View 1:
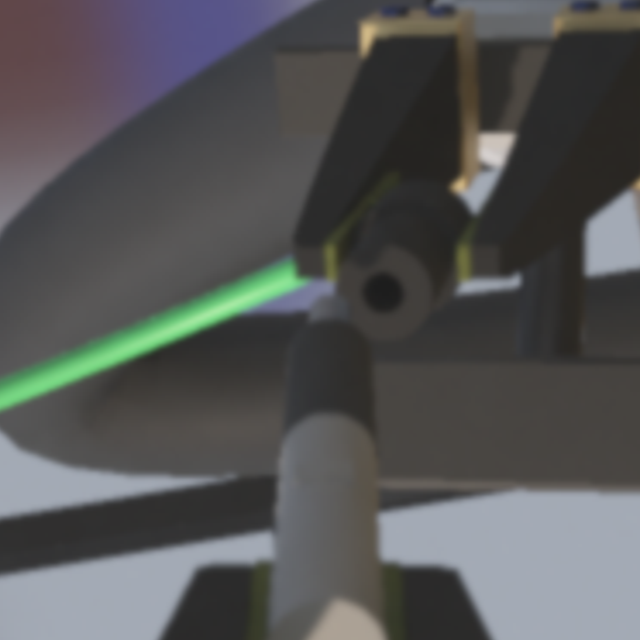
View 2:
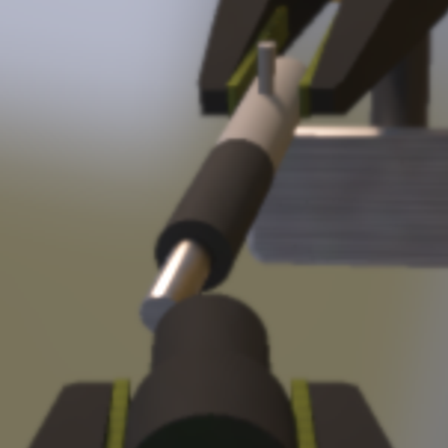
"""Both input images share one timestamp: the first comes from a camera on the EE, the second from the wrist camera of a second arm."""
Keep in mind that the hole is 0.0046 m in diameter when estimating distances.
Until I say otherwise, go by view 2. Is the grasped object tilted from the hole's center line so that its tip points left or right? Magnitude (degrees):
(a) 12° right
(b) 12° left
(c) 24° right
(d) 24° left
b
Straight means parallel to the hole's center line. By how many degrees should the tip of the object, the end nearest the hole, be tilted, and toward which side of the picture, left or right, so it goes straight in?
12° to the right
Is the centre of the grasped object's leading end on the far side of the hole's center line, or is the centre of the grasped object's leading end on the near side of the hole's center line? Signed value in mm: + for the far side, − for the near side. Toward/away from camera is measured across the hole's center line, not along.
0
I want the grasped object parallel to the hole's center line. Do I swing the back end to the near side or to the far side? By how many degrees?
Far side, 3°
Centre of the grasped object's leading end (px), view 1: [330, 312]
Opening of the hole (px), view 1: [383, 293]
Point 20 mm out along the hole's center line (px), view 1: [343, 349]
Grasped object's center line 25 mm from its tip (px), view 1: [329, 400]
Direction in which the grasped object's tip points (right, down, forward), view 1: [-0.02, -0.34, 0.94]
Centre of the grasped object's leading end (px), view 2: [161, 315]
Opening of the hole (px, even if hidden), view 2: [210, 346]
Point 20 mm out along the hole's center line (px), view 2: [210, 263]
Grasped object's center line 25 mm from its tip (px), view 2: [216, 214]
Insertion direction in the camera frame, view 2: [0.00, 0.37, -0.93]
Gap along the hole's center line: 5 mm
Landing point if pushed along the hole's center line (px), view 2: [159, 340]
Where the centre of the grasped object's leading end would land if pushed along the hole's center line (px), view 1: [341, 299]
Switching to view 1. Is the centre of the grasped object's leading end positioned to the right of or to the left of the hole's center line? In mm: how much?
Left, 5 mm
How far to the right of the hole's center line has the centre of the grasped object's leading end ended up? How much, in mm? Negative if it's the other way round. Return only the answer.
-5
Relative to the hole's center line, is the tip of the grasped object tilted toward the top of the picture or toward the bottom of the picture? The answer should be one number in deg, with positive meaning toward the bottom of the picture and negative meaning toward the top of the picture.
-2
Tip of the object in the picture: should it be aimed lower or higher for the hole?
lower
